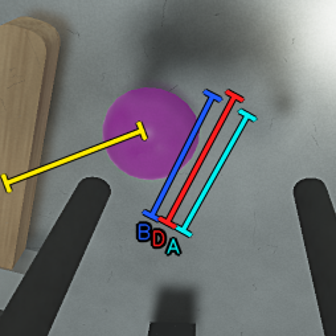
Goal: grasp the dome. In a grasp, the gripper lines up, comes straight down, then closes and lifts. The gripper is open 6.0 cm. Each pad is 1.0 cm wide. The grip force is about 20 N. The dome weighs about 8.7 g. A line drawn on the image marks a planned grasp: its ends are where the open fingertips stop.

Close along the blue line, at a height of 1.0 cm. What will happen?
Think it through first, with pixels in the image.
Open fingertips: (151, 216) and (212, 95)
Way in: clear.
The fingers overlap it by 0.6 cm from their tips.
They meet a corner or a slope.
That's too steep for friction to hold.
Answer: It slips out as the fingers close.
